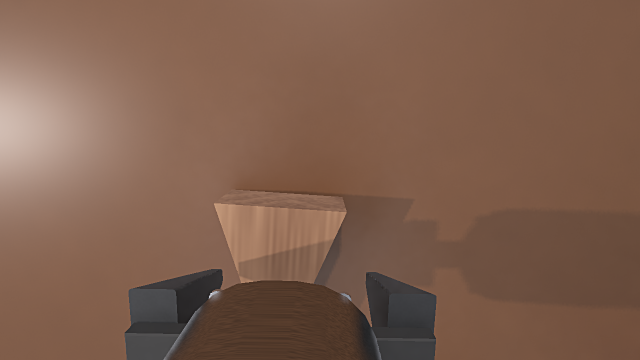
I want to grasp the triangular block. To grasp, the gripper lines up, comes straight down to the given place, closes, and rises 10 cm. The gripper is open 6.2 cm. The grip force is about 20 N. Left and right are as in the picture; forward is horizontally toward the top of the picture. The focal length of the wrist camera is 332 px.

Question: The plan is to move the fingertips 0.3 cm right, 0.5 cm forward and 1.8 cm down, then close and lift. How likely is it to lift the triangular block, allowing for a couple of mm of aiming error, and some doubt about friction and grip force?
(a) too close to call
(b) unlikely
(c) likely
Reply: b

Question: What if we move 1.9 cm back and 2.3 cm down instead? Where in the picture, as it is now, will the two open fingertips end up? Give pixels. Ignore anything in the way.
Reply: (237, 289) and (358, 292)

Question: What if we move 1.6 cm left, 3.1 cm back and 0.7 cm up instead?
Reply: (183, 351) and (328, 354)
